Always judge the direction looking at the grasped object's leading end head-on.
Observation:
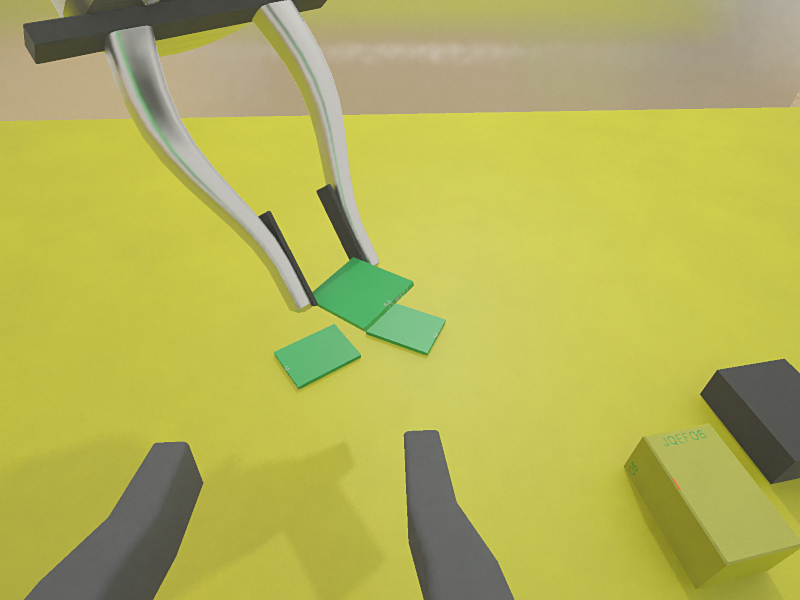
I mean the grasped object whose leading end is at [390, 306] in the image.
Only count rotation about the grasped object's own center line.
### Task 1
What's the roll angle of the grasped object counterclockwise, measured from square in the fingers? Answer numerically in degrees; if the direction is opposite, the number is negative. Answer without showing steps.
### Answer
12

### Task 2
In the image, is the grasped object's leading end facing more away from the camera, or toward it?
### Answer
toward

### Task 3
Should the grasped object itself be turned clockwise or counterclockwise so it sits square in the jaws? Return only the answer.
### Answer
clockwise
